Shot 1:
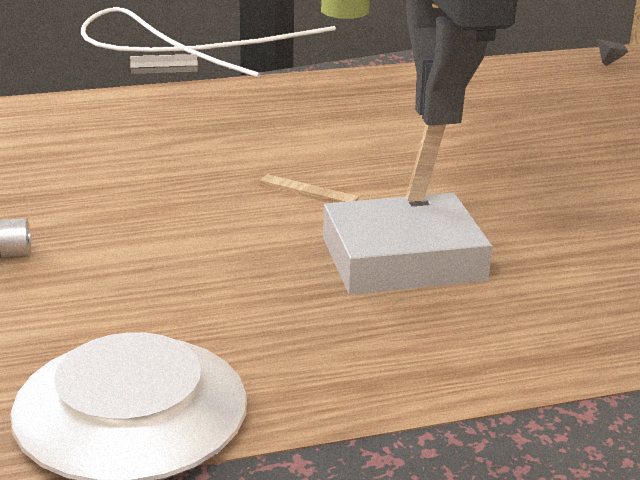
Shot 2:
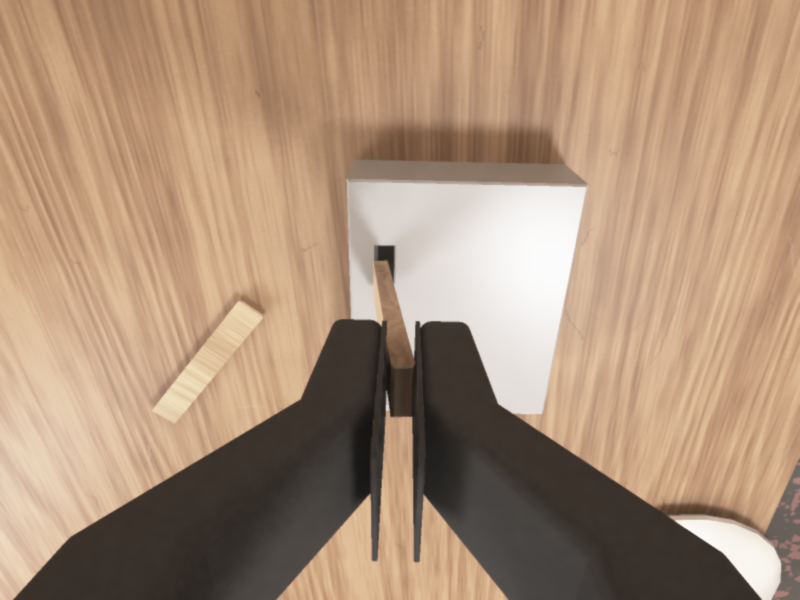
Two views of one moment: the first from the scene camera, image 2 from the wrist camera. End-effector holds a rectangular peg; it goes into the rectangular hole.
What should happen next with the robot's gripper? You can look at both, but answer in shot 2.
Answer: Swing the rectangular peg's tail end 5° left and 9° away from the camera, pivoting on its leading end. Move the rectangular peg 0.0009 m right and 0.0032 m toward the camera. Then slide it straight in.
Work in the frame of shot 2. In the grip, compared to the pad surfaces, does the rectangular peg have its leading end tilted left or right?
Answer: left
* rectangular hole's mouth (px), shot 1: (420, 203)
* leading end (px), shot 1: (414, 199)
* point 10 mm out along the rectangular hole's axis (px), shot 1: (421, 187)
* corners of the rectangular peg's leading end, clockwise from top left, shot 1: (406, 198), (421, 198), (422, 201), (407, 200)
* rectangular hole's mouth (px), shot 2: (384, 264)
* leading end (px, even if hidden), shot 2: (380, 277)
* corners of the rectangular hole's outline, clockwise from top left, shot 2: (375, 245), (394, 246), (394, 282), (375, 282)
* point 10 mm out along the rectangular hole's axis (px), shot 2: (383, 280)
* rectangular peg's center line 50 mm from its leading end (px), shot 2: (395, 354)
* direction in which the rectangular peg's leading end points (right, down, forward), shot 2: [-0.09, -0.33, 0.94]
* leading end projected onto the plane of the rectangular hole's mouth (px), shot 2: (380, 274)
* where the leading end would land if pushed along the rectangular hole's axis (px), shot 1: (414, 202)
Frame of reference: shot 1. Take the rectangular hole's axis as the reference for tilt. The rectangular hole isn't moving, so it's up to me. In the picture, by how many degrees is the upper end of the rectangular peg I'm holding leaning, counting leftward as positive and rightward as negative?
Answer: -10°
